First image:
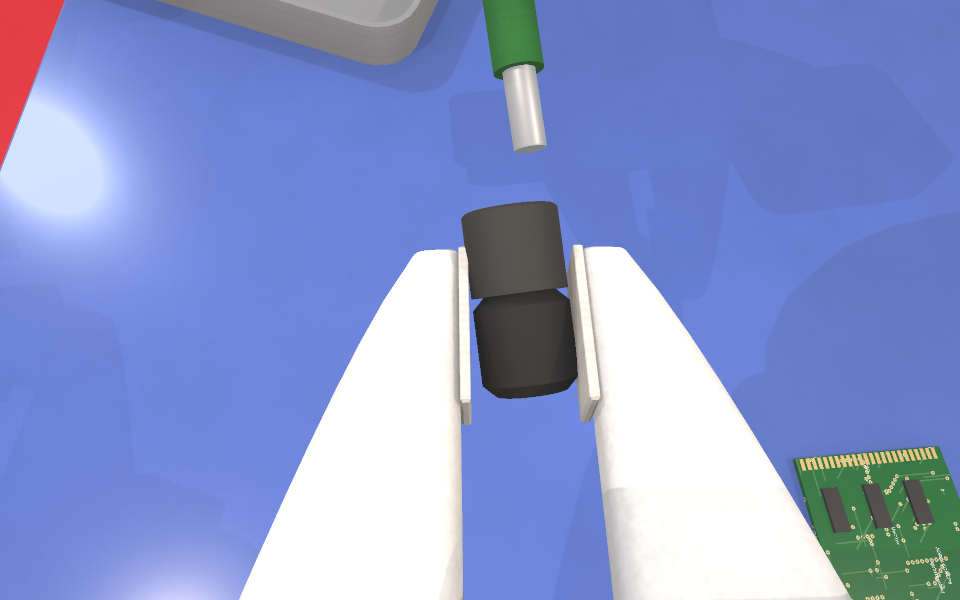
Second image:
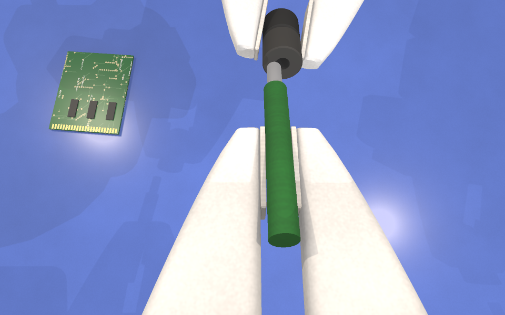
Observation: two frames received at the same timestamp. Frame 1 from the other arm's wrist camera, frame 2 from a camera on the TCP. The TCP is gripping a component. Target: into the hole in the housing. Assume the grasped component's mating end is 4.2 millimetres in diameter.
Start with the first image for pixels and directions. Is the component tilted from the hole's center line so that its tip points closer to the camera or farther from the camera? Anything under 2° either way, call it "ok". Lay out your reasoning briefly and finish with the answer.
Tip at (530, 149)
10 mm back along its center line: (518, 70)
If it were straight, that would be at (520, 70)
The difference has a component of 0.2 px closer to the camera
At about 2.64 px/mm, that's 0.2 / 2.64 = 0.1 mm
Its back end leans asin(0.1 / 10) = 1° that way, so its tip points farther from the camera
So: ok
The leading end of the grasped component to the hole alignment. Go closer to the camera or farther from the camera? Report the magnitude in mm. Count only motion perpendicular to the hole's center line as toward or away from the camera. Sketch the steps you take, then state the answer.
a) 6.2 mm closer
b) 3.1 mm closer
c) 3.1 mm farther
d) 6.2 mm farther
The first image: tip at (530, 149), hole at (508, 210)
The second image: tip at (273, 67), hole at (282, 64)
Let g be the gap along the axis, d the offset away from the first image's camera, and s the offset to the right in the first image
s ≈ 3.8 mm
In the first image it looks 7.2 mm out along the axis: 0.99 g - 0.13 d = 7.2
In the second image it looks 0.8 mm out along the axis: 0.6 g + 0.76 d - 0.26 s = 0.8
Solving: g = 6.9 mm, d = -3.1 mm
So: c
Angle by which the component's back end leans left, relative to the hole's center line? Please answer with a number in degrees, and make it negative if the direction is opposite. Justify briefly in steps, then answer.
Tip at (530, 149)
10 mm back along its center line: (518, 70)
If it were straight, that would be at (520, 70)
The difference has a component of 1.6 px left
At about 7.97 px/mm, that's 1.6 / 7.97 = 0.2 mm
Its back end leans asin(0.2 / 10) = 1° that way, so its tip points right
So: +1
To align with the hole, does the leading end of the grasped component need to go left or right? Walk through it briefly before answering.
Tip at (530, 149), hole at (508, 210)
Gap along the axis ≈ 6.8 mm
Pushed straight in, it lands at (537, 202)
Its miss has a component of 29.5 px right
Scale that way ≈ 7.81 px/mm
Offset = 29.5 / 7.81 = 3.8 mm
So: left
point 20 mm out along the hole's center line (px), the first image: (489, 59)
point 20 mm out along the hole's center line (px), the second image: (284, 108)
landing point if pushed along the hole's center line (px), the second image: (273, 53)
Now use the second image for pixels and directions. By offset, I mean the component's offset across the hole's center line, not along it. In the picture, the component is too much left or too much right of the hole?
Too much left
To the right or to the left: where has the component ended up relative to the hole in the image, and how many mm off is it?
To the left, 2.7 mm
